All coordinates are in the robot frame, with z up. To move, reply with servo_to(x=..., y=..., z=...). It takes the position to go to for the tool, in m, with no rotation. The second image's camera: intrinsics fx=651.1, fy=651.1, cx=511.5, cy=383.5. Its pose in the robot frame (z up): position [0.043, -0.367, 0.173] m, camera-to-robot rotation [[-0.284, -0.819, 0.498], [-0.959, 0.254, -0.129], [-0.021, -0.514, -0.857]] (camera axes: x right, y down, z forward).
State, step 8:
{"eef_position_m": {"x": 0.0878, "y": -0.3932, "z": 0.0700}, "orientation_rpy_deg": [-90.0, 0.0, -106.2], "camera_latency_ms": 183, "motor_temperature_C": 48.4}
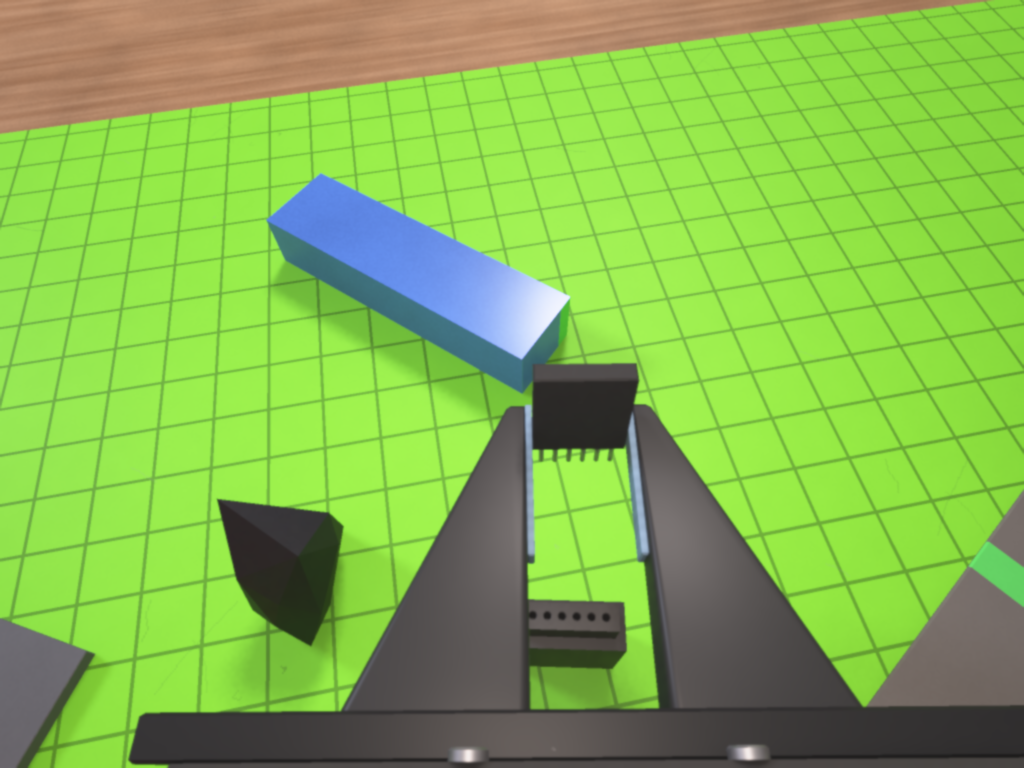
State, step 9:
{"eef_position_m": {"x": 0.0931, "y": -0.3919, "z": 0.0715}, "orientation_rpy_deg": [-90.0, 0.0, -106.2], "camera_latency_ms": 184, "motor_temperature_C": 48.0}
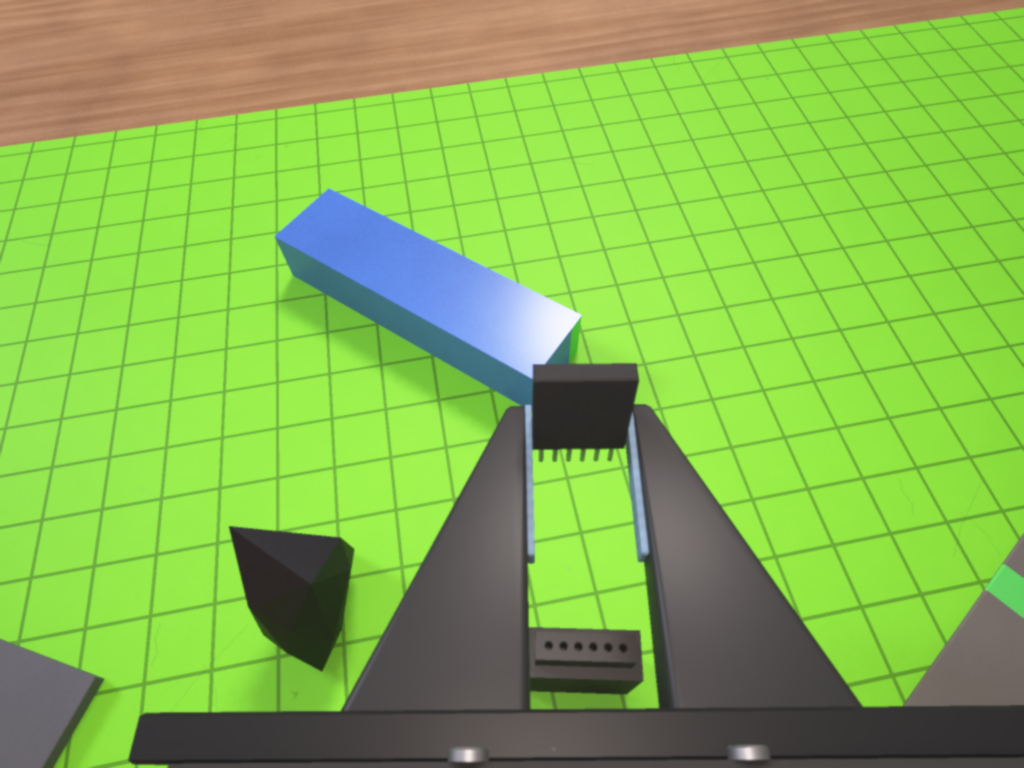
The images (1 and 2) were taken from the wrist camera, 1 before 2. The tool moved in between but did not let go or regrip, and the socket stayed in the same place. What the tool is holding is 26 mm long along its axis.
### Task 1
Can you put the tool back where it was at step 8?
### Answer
servo_to(x=0.0878, y=-0.3932, z=0.0700)
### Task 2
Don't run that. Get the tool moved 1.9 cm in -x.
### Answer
servo_to(x=0.0741, y=-0.3919, z=0.0715)
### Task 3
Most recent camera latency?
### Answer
184 ms
